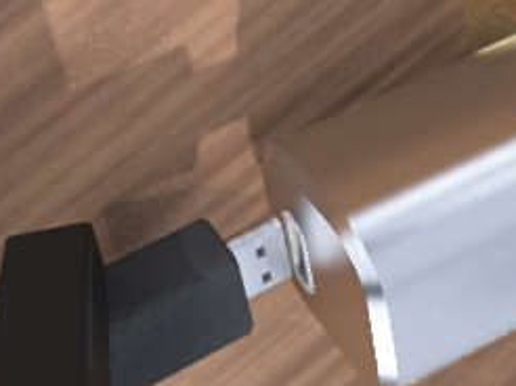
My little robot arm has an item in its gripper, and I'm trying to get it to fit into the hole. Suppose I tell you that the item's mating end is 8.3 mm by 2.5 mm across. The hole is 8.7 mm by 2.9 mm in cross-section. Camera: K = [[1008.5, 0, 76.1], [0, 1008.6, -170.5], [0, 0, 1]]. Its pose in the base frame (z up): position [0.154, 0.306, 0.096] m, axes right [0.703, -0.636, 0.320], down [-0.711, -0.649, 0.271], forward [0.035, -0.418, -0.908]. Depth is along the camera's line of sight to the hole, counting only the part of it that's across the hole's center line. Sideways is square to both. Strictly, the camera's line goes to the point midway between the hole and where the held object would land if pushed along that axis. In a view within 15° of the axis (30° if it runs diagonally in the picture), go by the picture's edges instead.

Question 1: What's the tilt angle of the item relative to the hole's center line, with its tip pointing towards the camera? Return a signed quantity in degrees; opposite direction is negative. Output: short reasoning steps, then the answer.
Tip at [283, 244]
20 mm back along its center line: [124, 326]
If it were straight, that would be at [122, 321]
The difference has a component of 0.2 px towards the camera
At about 0.97 px/mm, that's 0.2 / 0.97 = 0.2 mm
Its tail end leans asin(0.2 / 20) = 1° that way, so its tip points away from the camera
Final answer: -1
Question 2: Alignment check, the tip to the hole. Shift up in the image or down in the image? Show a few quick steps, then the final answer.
Tip at [283, 244], hole at [298, 252]
Gap along the axis ≈ 1.3 mm
Pushed straight in, it lands at [293, 240]
Its miss has a component of 12.8 px up in the image
Scale that way ≈ 9.76 px/mm
Offset = 12.8 / 9.76 = 1.3 mm
Final answer: Down
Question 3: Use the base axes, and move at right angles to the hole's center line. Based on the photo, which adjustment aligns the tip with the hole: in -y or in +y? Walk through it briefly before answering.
Move down in the image ≈ 1.3 mm, along [-0.32, -0.60, 0.73]
Move away from the camera ≈ 0.5 mm, along [-0.35, -0.64, -0.68]
y: 1.3 × -0.6 + 0.5 × -0.64 = -1.1 mm
Final answer: -y
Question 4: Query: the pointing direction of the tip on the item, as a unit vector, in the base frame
[0.89, -0.46, -0.03]
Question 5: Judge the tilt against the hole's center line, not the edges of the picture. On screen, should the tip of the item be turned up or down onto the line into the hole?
down
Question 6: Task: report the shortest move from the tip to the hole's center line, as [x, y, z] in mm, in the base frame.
[-0.6, -1.1, 0.6]
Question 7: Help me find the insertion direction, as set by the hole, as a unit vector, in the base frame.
[0.88, -0.47, 0.00]
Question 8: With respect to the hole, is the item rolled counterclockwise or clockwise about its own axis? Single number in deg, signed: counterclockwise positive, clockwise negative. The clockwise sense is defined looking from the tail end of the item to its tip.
1
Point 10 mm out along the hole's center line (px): [219, 289]
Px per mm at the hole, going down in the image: 9.8
